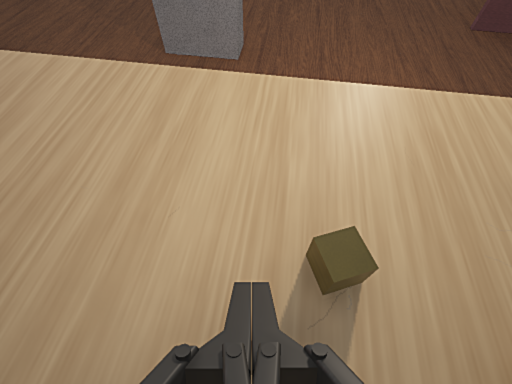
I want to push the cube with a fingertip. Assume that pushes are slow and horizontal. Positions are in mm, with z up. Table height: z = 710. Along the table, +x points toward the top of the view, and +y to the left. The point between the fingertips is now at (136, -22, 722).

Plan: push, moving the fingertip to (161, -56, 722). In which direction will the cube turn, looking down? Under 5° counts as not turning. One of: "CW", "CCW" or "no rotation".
CW
